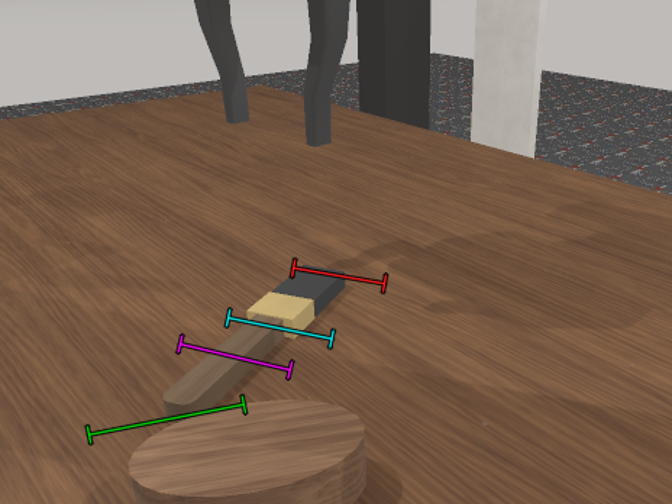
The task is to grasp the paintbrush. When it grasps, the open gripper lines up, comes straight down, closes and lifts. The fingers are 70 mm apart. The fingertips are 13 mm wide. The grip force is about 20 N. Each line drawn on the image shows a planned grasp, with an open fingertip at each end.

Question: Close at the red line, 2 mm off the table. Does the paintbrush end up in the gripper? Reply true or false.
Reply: false
